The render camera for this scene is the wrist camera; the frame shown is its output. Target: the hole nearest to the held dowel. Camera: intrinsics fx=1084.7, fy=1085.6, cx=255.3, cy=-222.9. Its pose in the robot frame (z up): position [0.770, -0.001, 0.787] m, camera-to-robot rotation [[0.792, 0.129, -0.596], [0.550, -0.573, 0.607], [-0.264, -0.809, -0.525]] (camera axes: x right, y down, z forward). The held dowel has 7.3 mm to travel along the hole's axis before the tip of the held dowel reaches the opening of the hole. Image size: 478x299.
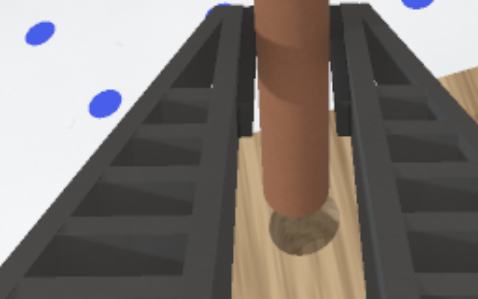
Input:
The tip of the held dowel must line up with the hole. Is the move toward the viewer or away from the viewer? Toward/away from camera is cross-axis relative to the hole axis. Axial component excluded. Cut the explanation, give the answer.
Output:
away

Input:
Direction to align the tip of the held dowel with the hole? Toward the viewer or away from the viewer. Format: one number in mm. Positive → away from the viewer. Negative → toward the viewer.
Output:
1

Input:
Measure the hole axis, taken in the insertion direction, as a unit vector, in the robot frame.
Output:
[0.00, 0.00, -1.00]

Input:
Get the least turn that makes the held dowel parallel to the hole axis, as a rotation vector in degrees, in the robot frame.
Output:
[8, -10, 0]

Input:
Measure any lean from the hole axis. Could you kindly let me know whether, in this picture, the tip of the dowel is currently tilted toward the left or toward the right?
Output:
The tip is tilted toward the left.

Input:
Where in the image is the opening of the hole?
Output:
(304, 221)

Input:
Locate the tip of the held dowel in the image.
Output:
(296, 192)

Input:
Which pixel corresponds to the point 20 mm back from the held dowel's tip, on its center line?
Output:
(293, 90)

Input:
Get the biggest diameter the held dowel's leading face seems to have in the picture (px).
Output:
53 px

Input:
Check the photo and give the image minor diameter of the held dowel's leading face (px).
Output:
45 px

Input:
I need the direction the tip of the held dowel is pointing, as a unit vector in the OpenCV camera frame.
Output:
[0.03, 0.85, 0.53]

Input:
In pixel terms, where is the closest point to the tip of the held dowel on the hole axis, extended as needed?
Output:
(291, 189)

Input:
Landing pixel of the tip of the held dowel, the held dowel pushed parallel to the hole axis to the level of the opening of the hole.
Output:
(308, 224)
